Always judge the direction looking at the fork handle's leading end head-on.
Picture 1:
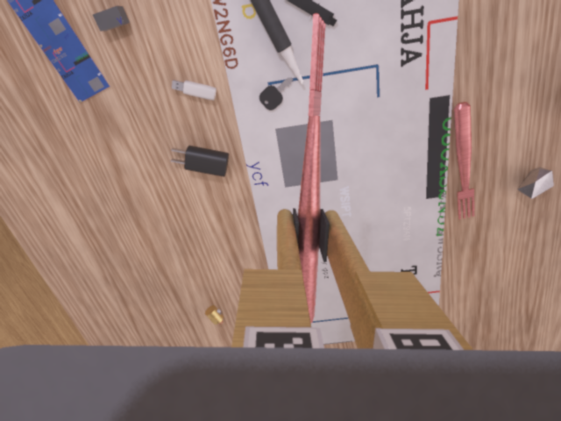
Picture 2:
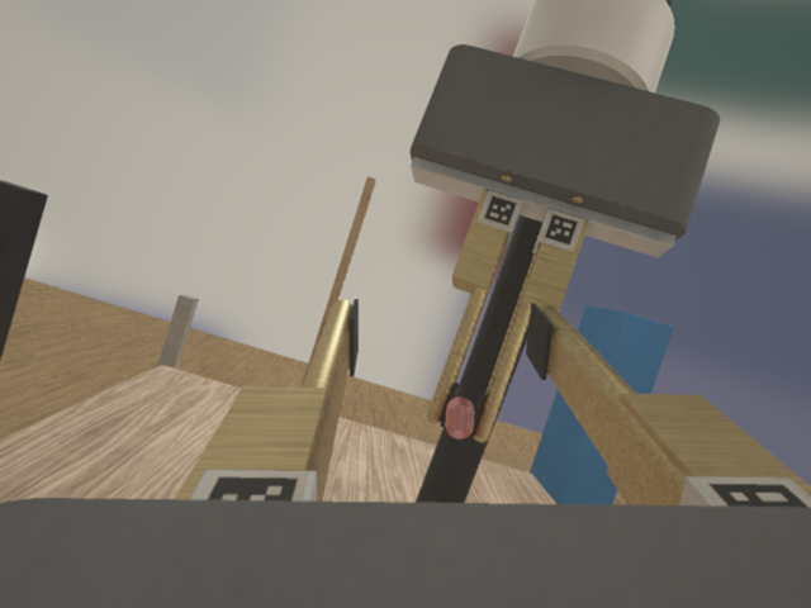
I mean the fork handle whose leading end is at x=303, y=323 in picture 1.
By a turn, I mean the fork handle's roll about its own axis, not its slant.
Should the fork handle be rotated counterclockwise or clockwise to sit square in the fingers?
clockwise

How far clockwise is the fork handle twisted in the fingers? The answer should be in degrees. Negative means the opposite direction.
-16.8
